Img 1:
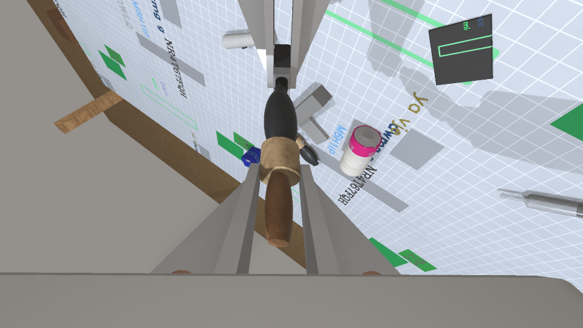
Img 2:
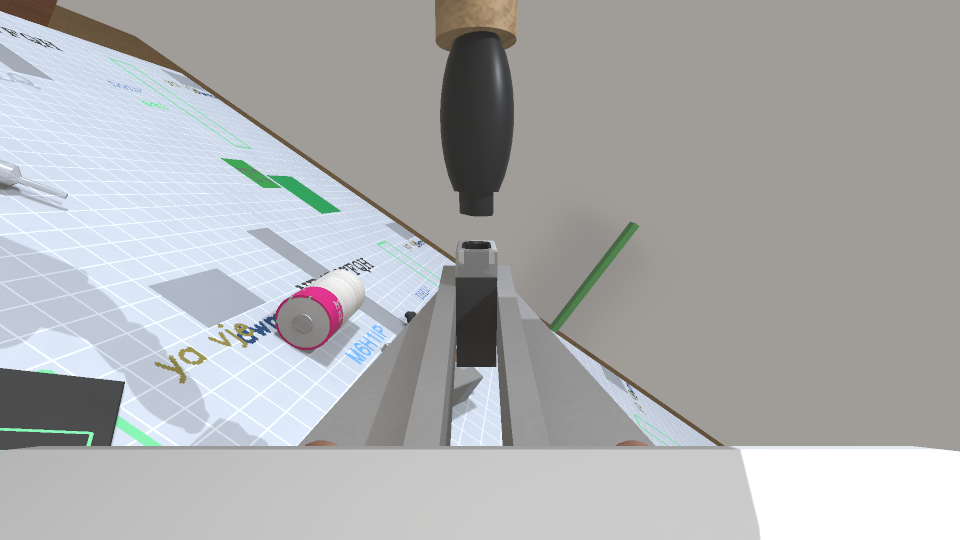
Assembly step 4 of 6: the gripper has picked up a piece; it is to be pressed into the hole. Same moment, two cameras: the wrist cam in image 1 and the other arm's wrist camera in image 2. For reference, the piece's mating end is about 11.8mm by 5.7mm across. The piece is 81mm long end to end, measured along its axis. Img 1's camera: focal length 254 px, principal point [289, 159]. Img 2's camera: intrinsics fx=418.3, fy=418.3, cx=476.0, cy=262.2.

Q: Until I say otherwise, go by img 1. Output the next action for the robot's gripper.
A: Twist the piece 22° clockwise, as seen from its back end. Move the piece 2.1 mm farther from the camera. Then guide it straight in.
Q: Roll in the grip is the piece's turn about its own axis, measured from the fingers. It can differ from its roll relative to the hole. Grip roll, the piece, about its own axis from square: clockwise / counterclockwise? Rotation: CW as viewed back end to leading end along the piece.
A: counterclockwise
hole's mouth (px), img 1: [281, 86]
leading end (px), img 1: [281, 93]
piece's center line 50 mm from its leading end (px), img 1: [279, 171]
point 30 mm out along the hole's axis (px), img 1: [280, 126]
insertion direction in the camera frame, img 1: [0.00, -0.83, 0.55]
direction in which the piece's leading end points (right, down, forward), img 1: [0.00, -0.83, 0.55]
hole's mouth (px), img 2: [476, 244]
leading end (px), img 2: [475, 214]
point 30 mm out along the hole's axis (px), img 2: [476, 117]
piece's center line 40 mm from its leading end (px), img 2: [475, 31]
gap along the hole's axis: 7.7 mm
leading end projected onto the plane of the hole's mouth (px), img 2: [475, 246]
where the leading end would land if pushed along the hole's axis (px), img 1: [281, 83]
